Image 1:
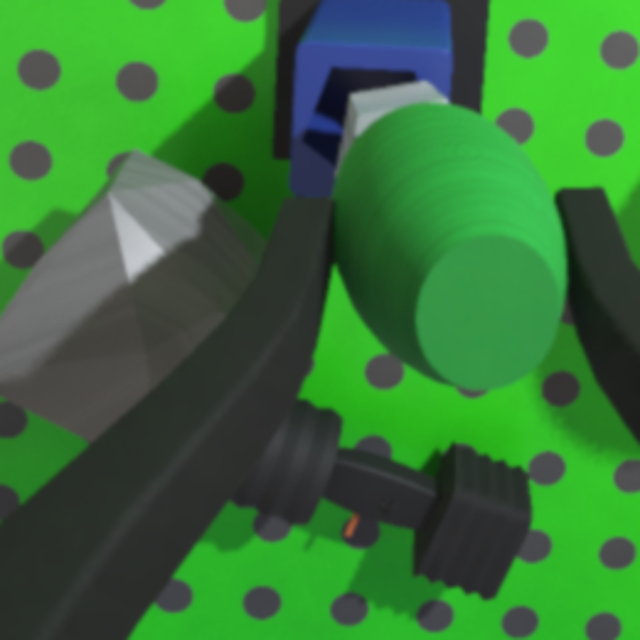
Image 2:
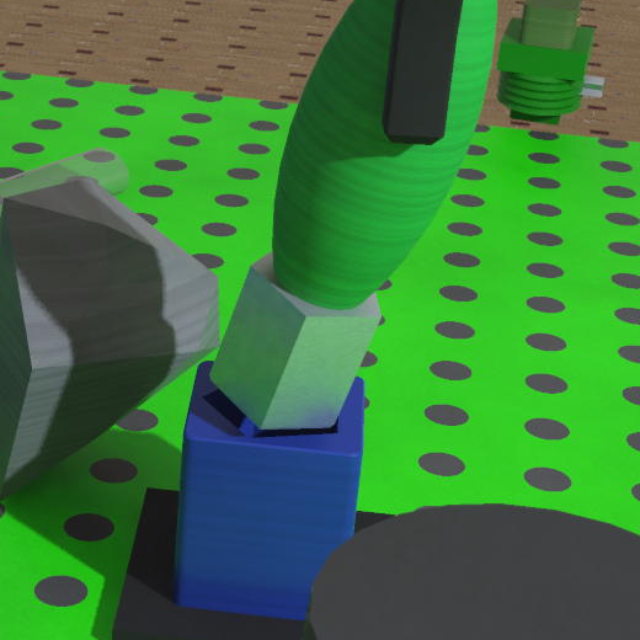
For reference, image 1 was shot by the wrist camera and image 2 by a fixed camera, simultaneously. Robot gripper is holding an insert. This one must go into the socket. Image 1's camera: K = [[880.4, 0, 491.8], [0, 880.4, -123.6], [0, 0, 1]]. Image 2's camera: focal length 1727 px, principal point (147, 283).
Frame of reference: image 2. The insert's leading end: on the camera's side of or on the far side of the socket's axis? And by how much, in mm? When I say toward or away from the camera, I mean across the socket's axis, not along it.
camera's side, 5.3 mm

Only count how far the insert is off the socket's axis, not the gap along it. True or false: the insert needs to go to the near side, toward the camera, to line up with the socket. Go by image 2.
False

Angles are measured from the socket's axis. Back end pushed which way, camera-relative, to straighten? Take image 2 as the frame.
Away from the camera.

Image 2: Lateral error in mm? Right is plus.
-0.8 mm

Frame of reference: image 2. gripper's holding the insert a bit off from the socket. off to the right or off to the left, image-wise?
to the left

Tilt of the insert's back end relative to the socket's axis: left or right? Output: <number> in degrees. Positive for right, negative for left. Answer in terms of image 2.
+14

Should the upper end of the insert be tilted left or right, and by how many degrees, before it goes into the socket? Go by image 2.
Left, 14 degrees

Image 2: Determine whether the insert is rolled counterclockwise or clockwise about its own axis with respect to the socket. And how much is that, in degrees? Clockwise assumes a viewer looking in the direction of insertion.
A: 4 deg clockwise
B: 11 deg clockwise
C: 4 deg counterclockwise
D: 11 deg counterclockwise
D

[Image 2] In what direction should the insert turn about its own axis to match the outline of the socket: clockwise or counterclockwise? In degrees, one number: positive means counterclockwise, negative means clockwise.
-11
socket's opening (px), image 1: (370, 123)
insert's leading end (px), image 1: (395, 139)
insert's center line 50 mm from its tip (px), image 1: (431, 205)
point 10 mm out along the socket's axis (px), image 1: (366, 145)
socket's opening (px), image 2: (277, 404)
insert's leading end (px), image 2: (274, 392)
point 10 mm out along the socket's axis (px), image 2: (281, 357)
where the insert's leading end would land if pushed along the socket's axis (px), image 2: (271, 418)
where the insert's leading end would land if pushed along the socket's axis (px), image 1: (396, 128)
